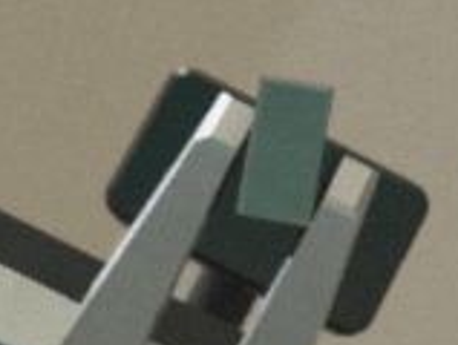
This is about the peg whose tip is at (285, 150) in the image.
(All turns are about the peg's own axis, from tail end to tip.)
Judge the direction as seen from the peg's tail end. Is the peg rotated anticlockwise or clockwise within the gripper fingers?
clockwise

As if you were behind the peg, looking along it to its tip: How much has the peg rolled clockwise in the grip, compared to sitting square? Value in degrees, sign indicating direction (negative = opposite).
17

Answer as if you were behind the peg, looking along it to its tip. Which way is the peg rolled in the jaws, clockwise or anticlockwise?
clockwise
